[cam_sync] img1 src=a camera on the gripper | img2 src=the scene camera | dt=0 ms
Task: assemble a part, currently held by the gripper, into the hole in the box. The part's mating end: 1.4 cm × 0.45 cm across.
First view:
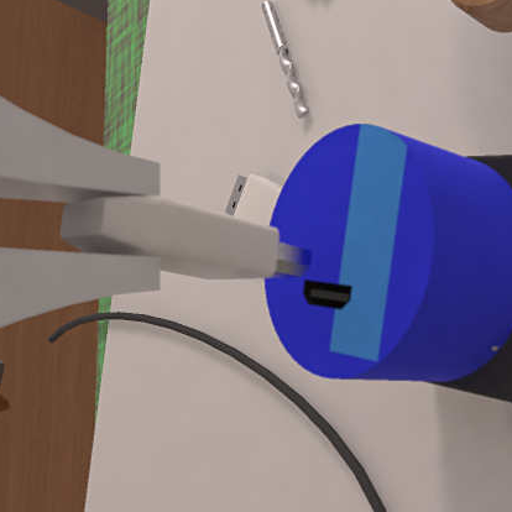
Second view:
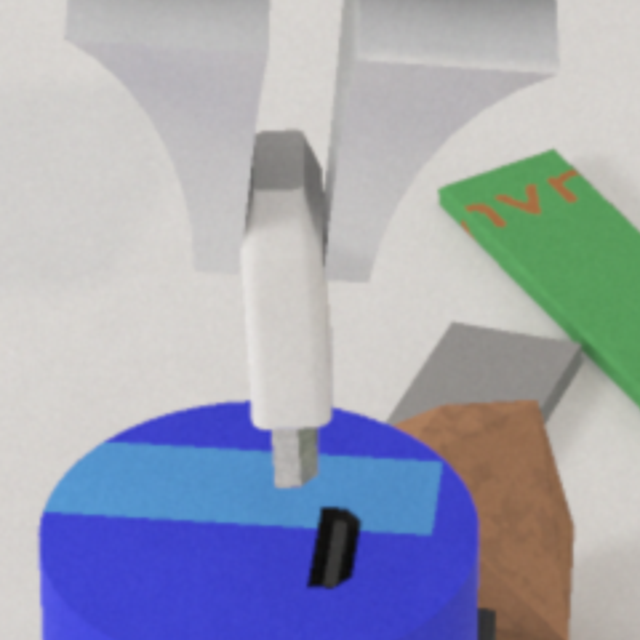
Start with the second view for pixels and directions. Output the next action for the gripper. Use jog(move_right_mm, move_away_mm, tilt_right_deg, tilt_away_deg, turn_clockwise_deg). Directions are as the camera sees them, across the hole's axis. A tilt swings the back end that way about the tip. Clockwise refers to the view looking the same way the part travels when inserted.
jog(4.1, -2.1, 3, -3, 6)

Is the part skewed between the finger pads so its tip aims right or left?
right
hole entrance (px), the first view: (326, 294)
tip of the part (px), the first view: (285, 265)
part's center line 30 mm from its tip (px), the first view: (124, 228)
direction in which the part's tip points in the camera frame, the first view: [0.63, 0.13, 0.76]
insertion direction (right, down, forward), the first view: [0.67, 0.08, 0.74]
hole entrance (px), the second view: (335, 547)
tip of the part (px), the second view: (297, 451)
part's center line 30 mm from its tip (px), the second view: (282, 212)
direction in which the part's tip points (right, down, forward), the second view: [0.01, 0.86, 0.50]
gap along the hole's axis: 11 mm
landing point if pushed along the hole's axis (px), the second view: (297, 535)
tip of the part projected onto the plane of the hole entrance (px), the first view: (334, 272)
